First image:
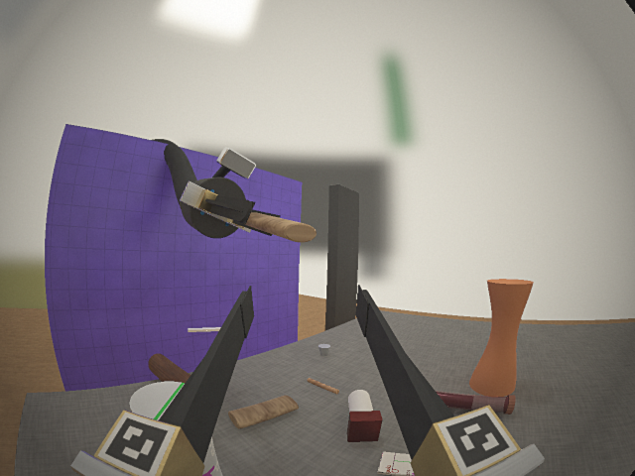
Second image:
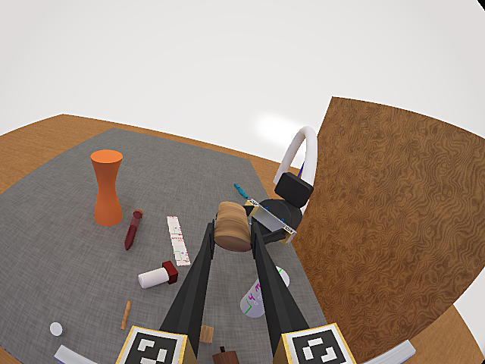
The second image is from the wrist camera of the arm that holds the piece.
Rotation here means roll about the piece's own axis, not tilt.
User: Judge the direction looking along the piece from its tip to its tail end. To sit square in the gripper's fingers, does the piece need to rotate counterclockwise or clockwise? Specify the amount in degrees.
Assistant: Clockwise, 18°
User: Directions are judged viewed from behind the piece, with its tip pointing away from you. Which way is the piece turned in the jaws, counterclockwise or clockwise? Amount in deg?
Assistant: Clockwise, 18°
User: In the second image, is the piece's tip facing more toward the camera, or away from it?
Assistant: Away
